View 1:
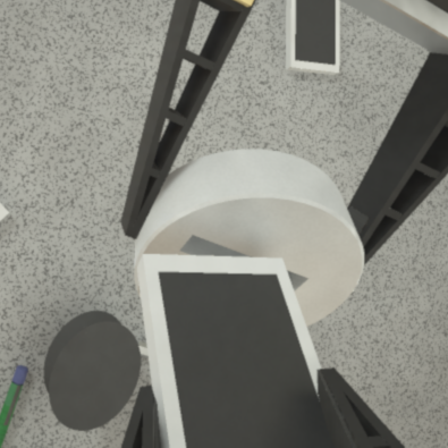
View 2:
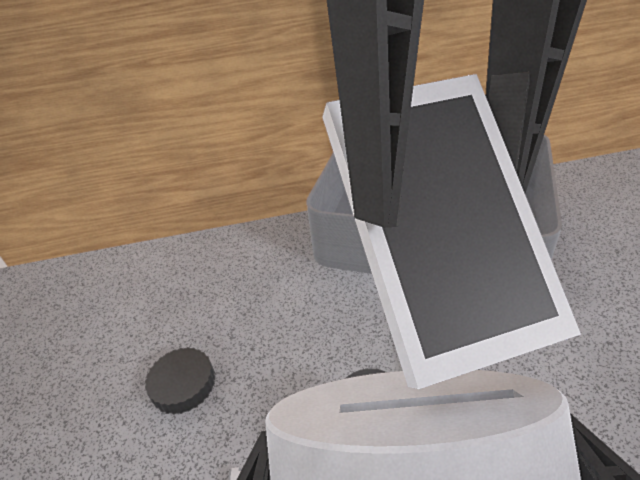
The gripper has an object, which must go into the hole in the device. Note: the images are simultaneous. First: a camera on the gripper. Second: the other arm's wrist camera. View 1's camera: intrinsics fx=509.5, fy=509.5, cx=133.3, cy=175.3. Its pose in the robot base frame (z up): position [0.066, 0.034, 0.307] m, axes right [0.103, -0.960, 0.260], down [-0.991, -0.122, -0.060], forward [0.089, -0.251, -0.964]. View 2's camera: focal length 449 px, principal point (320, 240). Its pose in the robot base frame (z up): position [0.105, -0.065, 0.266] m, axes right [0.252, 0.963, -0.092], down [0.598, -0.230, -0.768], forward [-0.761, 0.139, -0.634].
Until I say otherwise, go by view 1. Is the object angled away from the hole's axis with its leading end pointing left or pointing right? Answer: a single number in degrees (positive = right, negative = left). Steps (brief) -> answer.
Leading end at (210, 262)
30 mm back along its center line: (238, 378)
If it were straight, that would be at (223, 370)
The difference has a component of 13.8 px right
At about 4.62 px/mm, that's 13.8 / 4.62 = 3.0 mm
Its back end leans asin(3.0 / 30) = 6° that way, so its leading end points left
So: -6
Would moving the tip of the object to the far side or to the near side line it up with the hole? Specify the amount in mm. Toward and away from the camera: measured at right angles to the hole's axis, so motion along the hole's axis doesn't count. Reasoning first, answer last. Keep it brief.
View 1: leading end at (210, 262), hole at (245, 264)
View 2: leading end at (495, 360), hole at (427, 400)
Let g be the gap along the axis, d the offset away from view 1's camera, and s the offset to the right in view 1
s ≈ -9.2 mm
In view 1 it looks -1.8 mm out along the axis: 0.77 g + 0.64 d + 0.03 s = -1.8
In view 2 it looks 15.0 mm across the axis (right is positive): -0.71 d - 0.7 s = 15.0
Solving: g = 8.0 mm, d = -12.1 mm
So: Far side, 12.1 mm
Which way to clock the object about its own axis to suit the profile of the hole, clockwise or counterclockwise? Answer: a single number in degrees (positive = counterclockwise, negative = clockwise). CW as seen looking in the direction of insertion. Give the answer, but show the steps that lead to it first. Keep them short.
Across its leading end, its midline runs from (139, 260) to (277, 264)
Matched to the hole, that would run from (146, 250) to (268, 273)
So it's rolled about 14° counterclockwise
So: -14
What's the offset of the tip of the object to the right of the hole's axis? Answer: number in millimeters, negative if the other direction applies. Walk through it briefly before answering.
Leading end at (210, 262), hole at (245, 264)
Gap along the axis ≈ 8.0 mm
Pushed straight in, it lands at (208, 240)
Its miss has a component of 33.3 px left
Scale that way ≈ 3.64 px/mm
Offset = 33.3 / 3.64 = 9.1 mm
So: -9.1
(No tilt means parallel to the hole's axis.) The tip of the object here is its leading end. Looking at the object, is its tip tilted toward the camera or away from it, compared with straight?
toward
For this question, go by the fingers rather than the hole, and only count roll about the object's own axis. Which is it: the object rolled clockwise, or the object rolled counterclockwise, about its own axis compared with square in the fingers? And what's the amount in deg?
Clockwise, 20°
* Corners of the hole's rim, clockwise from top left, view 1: (192, 234), (309, 278), (293, 292), (179, 250)
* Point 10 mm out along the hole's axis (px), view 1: (250, 293)
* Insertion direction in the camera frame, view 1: [0.03, -0.64, 0.77]
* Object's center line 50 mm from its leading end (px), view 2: (419, 148)
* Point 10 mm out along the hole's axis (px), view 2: (421, 354)
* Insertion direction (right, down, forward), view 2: [0.11, 0.99, -0.12]
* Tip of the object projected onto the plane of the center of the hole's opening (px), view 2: (500, 399)
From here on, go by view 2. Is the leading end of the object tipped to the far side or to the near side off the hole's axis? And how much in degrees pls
Near side, 2°
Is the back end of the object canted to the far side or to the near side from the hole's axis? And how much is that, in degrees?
Far side, 2°
